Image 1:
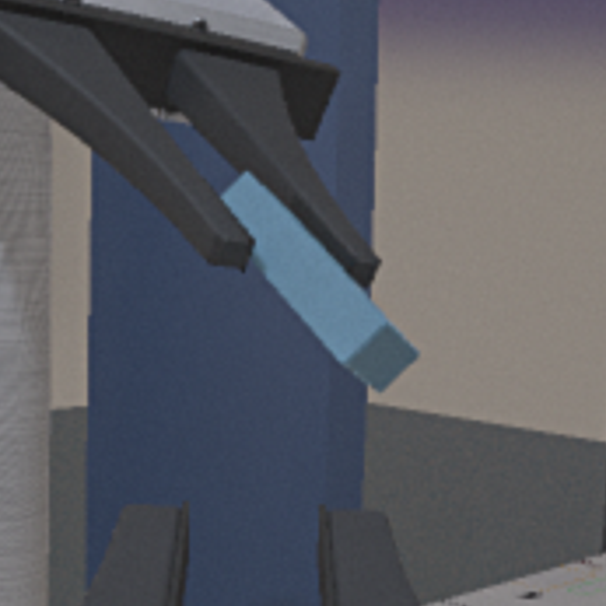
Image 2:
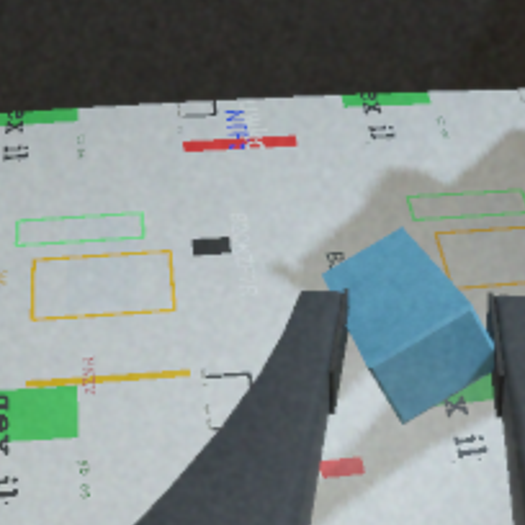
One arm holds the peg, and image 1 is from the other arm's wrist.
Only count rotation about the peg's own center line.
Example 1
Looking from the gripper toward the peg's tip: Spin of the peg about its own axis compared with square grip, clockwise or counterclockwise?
Counterclockwise
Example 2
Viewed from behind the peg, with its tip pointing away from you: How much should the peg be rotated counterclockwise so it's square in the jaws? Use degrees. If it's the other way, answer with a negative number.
-30
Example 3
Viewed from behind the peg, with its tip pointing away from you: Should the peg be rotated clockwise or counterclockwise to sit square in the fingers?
Clockwise
